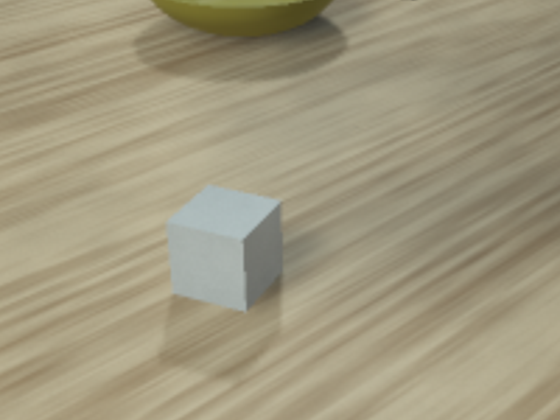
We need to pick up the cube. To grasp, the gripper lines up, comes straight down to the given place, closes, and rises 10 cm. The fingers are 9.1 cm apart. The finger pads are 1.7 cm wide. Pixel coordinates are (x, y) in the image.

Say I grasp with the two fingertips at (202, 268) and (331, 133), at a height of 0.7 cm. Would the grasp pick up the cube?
No
